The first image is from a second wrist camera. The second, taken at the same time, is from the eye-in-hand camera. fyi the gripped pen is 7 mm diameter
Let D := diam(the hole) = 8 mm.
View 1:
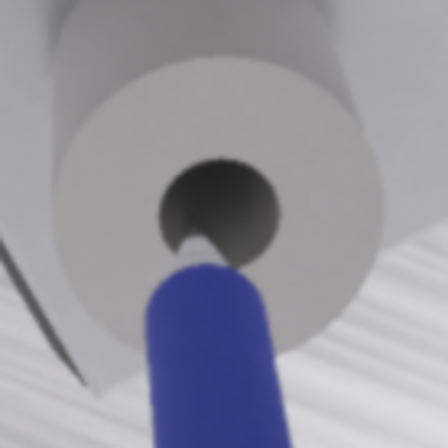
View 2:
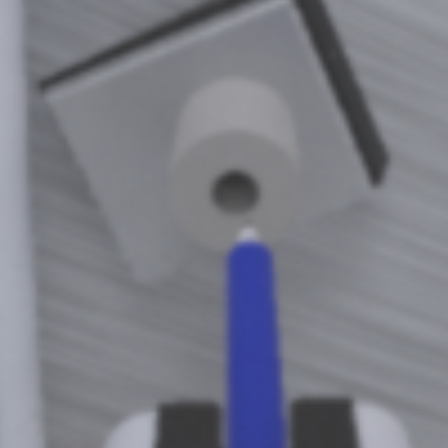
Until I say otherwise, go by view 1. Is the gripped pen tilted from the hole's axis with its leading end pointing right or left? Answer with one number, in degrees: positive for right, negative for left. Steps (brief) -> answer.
Leading end at x=193, y=232
20 mm back along its center line: x=212, y=372
If it were straight, that would be at x=215, y=374
The difference has a component of 2.3 px left
At about 18.54 px/mm, that's 2.3 / 18.54 = 0.1 mm
Its rear end leans asin(0.1 / 20) = 0° that way
=> 0

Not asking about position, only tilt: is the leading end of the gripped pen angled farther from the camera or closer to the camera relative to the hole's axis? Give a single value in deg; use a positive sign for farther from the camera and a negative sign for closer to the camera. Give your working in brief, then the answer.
If it were straight, the gripped pen would be seen about 23° from end-on
It's seen about 22° from end-on
Its rear end leans 23 - 22 = 1° closer to the camera, so its leading end points farther from the camera
=> 1

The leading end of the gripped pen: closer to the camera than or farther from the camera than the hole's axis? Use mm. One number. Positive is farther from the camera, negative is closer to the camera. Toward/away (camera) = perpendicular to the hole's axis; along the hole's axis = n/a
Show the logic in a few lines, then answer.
View 1: leading end at x=193, y=232, hole at x=219, y=215
View 2: leading end at x=248, y=223, hole at x=235, y=193
Let g be the gap along the axis, d the offset away from view 1's camera, and s the offset to the right in view 1
s ≈ -1.8 mm
In view 1 it looks 0.7 mm out along the axis: 0.38 g + 0.93 d + 0.01 s = 0.7
In view 2 it looks 4.9 mm out along the axis: 0.39 g - 0.92 d + 0.08 s = 4.9
Solving: g = 7.5 mm, d = -2.3 mm
=> -2.3
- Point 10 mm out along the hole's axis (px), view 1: x=230, y=277
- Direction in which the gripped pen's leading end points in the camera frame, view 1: [-0.08, -0.25, 0.96]
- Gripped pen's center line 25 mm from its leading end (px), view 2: x=251, y=299
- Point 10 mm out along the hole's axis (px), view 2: x=235, y=218
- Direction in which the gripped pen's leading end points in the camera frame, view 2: [0.02, -0.31, 0.95]
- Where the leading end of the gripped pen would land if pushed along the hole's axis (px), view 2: x=247, y=204
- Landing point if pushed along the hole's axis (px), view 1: x=186, y=188

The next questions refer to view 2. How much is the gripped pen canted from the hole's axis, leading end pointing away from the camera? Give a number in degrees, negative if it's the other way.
0

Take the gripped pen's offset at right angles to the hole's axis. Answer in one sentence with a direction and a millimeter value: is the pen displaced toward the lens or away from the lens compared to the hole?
It is displaced 2.1 mm away from the lens.

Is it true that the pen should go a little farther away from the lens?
No
